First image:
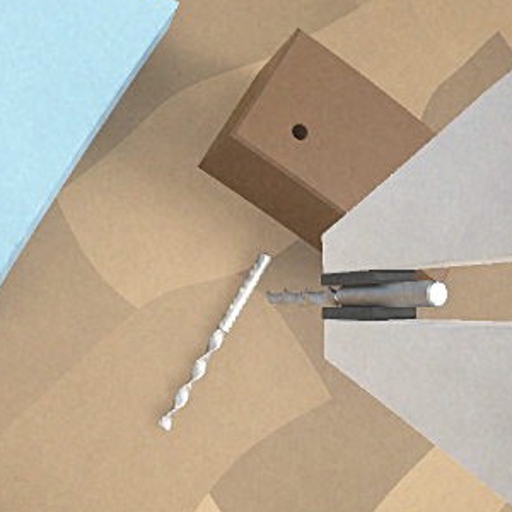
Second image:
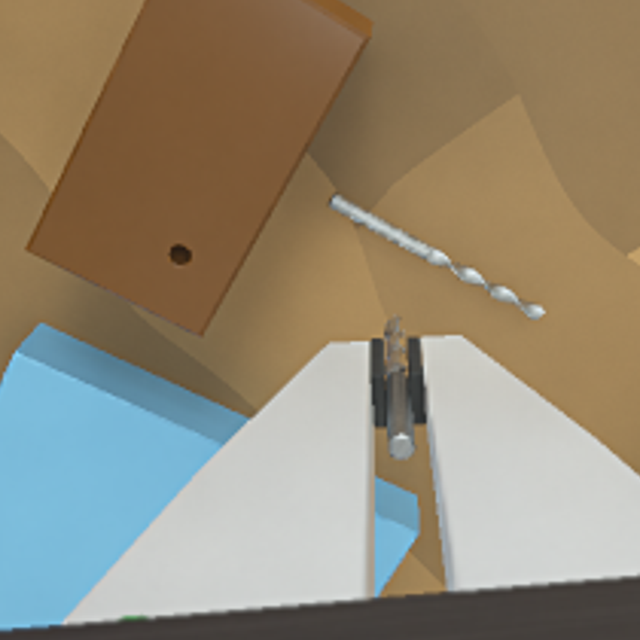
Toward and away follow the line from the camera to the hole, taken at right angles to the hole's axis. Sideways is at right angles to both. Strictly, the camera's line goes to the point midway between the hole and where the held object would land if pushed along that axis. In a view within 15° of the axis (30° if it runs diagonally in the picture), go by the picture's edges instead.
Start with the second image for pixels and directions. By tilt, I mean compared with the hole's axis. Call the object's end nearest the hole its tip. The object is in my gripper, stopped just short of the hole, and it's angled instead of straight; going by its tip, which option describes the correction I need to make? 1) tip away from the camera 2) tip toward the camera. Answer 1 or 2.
2

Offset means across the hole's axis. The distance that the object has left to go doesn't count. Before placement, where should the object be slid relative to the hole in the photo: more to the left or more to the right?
It should be slid more to the left.
